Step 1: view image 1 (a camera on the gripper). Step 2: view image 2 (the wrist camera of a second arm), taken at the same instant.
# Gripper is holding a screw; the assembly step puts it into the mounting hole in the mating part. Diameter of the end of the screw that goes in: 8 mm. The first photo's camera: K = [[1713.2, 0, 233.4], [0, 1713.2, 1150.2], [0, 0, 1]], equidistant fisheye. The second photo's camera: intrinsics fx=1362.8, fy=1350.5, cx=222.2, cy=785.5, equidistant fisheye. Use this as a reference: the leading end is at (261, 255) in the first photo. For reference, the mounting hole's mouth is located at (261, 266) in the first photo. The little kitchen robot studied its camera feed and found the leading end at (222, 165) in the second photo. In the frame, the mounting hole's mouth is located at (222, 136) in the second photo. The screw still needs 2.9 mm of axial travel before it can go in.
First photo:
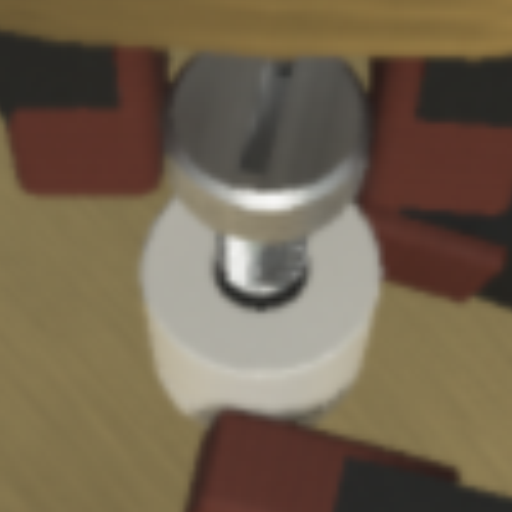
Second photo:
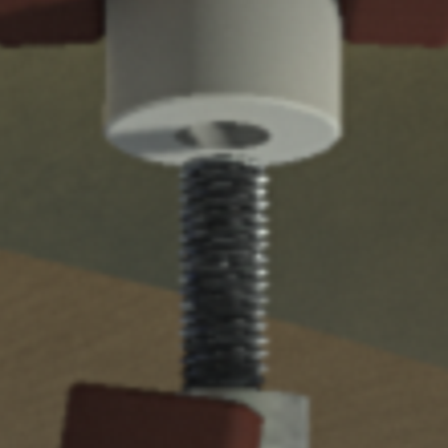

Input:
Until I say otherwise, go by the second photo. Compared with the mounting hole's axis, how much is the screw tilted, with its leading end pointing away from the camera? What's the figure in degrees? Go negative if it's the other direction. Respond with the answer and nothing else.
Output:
0
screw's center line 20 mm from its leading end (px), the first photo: (265, 166)
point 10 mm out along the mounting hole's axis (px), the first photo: (262, 226)
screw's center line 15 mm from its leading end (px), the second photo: (222, 321)
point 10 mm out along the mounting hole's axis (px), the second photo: (222, 238)
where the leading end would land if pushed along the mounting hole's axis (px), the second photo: (222, 136)
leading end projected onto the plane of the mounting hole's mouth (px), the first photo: (261, 266)
